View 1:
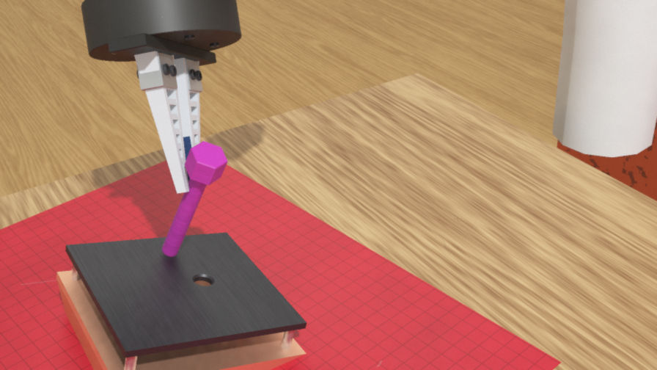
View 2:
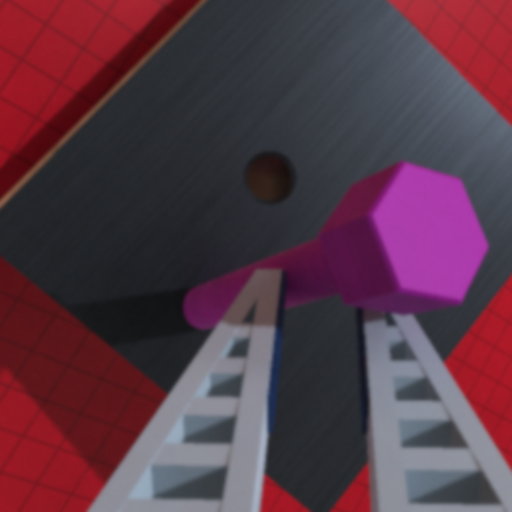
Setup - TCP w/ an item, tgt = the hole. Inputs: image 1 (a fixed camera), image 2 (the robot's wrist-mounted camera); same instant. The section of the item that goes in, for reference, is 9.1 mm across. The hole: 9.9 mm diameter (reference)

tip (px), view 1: [170, 250]
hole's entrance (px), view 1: [203, 279]
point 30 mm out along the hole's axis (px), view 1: [212, 230]
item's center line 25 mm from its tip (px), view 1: [182, 221]
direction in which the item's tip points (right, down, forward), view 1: [-0.38, 0.67, 0.64]
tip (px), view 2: [204, 307]
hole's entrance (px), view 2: [270, 177]
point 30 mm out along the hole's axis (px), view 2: [302, 178]
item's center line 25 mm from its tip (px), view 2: [255, 290]
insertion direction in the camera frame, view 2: [-0.28, 0.05, 0.96]
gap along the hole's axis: 2.2 mm
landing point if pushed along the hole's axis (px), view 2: [202, 305]
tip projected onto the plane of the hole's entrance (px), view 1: [169, 253]
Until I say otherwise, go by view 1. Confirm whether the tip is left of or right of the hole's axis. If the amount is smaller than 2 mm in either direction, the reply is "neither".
left
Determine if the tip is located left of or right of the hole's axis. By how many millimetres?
20.4 mm left
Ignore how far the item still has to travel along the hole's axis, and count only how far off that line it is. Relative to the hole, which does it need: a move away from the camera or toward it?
toward
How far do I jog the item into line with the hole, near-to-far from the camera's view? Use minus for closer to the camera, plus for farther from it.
-22.8 mm
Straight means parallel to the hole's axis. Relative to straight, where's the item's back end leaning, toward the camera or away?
It's leaning toward the camera.
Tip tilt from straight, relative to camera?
20° away from the camera.
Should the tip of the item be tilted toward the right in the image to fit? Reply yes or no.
yes
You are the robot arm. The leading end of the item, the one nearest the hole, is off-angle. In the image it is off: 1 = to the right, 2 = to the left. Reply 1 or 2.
2
